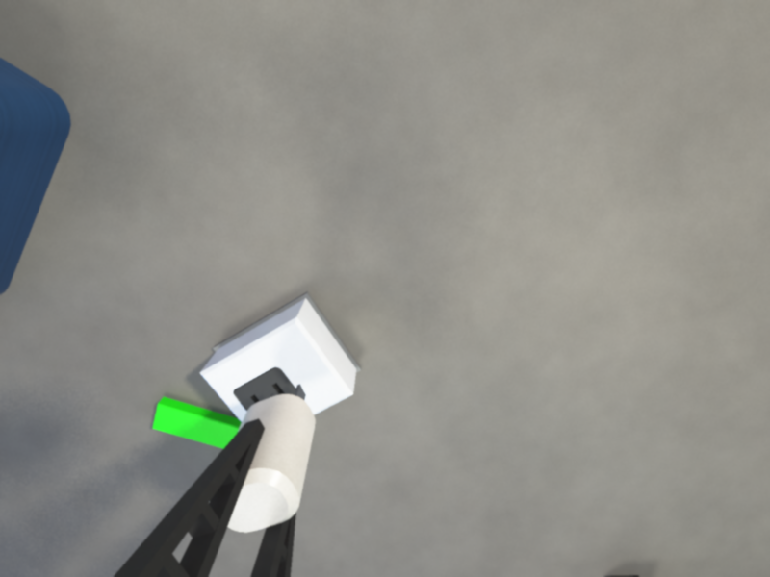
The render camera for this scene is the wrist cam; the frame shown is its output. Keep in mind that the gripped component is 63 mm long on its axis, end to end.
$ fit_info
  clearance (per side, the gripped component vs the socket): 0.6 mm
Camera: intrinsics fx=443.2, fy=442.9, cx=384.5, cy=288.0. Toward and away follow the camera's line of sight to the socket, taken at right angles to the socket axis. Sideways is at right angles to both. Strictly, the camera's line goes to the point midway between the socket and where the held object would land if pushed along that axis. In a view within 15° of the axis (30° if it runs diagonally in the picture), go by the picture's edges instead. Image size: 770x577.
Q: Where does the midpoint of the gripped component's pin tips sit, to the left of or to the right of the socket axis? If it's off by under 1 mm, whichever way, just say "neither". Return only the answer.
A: Right
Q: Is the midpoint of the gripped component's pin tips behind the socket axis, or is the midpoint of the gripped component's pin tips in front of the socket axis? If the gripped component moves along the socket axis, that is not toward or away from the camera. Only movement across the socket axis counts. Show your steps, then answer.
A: Tip at (288, 394), socket at (267, 395)
Gap along the axis ≈ 10.9 mm
Pushed straight in, it lands at (293, 381)
Its miss has a component of 22.6 px toward the viewer
Scale that way ≈ 1.82 px/mm
Offset = 22.6 / 1.82 = 12.4 mm
Answer: In front
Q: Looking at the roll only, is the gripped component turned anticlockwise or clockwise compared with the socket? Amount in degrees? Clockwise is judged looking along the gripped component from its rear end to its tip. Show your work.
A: Across its tip, its midline runs from (274, 399) to (303, 388)
Matched to the socket, that would run from (275, 401) to (301, 386)
So it's rolled about 10° clockwise
Answer: Clockwise, 10°
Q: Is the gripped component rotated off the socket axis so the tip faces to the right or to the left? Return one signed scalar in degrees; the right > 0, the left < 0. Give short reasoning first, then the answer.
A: Tip at (288, 394)
50 mm back along its center line: (262, 477)
If it were straight, that would be at (258, 477)
The difference has a component of 3.6 px to the right
At about 2.97 px/mm, that's 3.6 / 2.97 = 1.2 mm
Its rear end leans asin(1.2 / 50) = 1° that way, so its tip points to the left
Answer: -1
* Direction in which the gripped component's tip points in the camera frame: [-0.02, -0.34, 0.94]
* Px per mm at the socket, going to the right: 2.1
